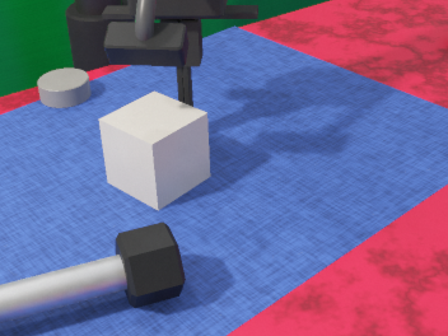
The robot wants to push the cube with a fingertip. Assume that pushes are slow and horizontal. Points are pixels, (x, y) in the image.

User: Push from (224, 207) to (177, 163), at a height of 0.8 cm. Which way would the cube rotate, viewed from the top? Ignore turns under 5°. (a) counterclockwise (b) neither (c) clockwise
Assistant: a
